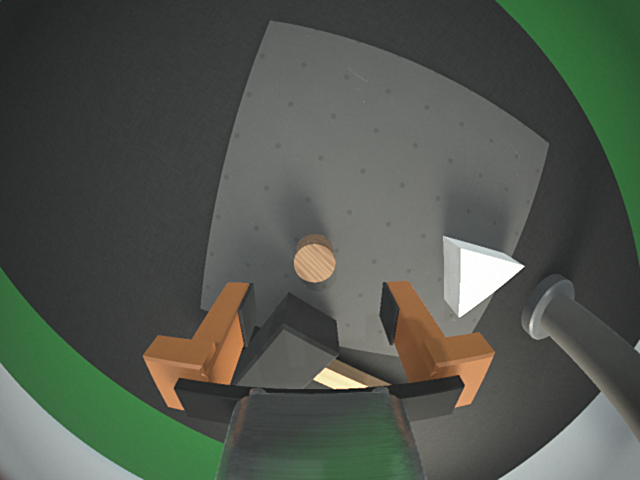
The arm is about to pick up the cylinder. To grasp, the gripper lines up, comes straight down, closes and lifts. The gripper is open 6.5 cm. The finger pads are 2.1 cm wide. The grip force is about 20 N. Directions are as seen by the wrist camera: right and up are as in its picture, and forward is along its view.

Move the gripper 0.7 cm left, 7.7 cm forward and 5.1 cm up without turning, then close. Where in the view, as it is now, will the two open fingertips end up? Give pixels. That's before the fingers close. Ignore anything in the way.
(269, 215) and (350, 214)

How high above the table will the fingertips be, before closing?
1.3 cm

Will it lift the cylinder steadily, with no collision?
No
